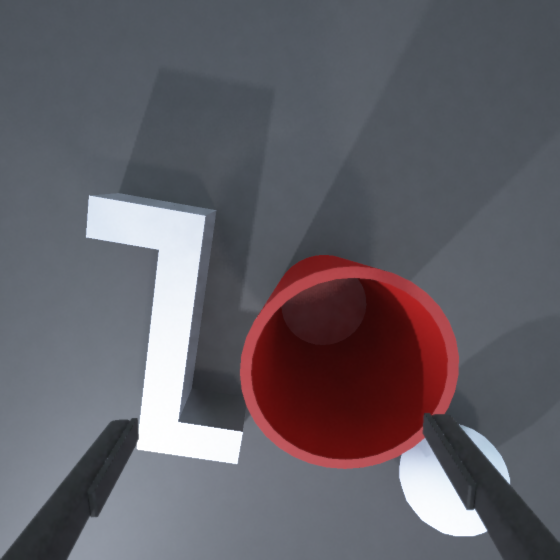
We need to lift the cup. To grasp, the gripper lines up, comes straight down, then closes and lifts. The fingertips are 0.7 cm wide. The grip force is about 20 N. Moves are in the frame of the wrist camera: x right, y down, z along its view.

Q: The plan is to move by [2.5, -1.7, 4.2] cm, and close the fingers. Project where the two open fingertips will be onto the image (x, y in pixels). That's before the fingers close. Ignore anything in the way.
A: [239, 344] and [450, 340]

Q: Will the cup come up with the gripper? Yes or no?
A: Yes

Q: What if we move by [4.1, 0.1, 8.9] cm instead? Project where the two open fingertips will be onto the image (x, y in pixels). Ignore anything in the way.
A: [282, 367] and [445, 364]

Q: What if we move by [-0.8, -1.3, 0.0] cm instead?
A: [109, 381] and [393, 377]
